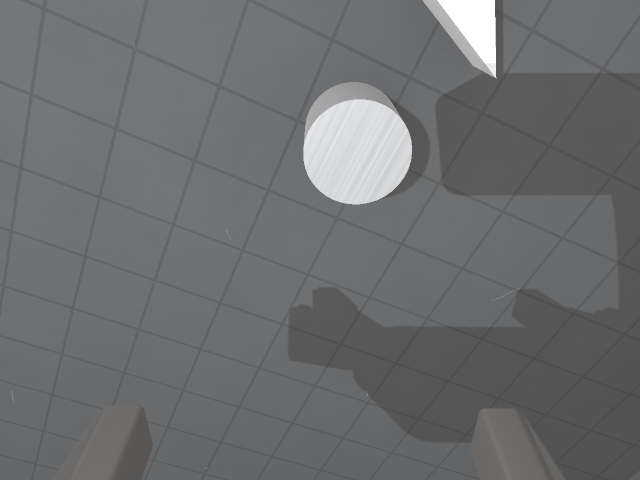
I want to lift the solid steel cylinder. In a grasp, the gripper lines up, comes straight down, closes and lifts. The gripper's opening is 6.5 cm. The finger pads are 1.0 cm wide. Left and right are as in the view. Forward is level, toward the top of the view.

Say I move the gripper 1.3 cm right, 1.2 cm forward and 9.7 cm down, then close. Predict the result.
It slips out as the fingers close.

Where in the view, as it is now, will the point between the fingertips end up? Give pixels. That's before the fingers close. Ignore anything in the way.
[348, 185]

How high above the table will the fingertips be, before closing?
0.9 cm

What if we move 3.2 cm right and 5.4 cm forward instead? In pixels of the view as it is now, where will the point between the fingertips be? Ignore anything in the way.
[529, 173]

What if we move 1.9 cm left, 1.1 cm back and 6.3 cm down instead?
[258, 291]

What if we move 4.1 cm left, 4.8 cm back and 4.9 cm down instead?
[194, 402]

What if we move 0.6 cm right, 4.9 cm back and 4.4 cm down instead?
[333, 415]
